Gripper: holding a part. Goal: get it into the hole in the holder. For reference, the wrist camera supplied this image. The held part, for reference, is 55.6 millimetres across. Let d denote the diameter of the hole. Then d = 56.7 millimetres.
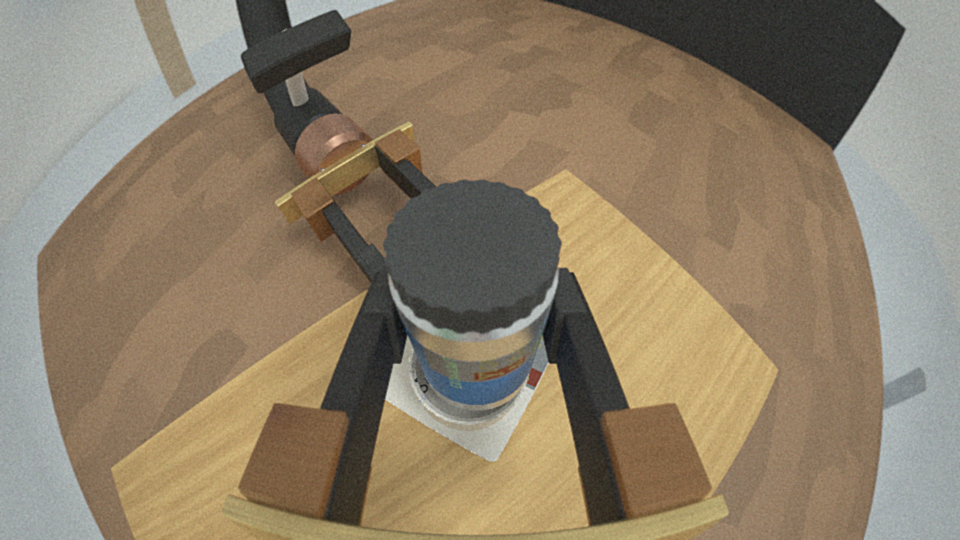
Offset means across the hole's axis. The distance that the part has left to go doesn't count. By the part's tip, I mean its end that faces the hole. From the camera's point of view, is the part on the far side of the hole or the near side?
The far side

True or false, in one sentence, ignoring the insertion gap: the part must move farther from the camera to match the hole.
False, it must not move farther from the camera.

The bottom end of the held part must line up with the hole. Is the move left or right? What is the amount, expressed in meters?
0.004 m left

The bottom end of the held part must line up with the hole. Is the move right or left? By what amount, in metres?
0.004 m left

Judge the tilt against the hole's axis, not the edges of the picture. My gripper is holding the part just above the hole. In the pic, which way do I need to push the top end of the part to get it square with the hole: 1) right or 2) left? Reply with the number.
1

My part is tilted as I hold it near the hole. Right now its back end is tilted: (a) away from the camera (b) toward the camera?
a

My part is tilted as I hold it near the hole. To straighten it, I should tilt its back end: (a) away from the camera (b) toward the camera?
b

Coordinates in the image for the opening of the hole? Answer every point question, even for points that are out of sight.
[468, 365]

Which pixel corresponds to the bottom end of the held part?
[476, 359]

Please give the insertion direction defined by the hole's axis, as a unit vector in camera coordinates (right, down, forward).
[-0.04, 0.54, 0.84]

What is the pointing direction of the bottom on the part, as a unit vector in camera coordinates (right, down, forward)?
[0.02, 0.61, 0.79]

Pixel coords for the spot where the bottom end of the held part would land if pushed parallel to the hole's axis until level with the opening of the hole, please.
[476, 362]
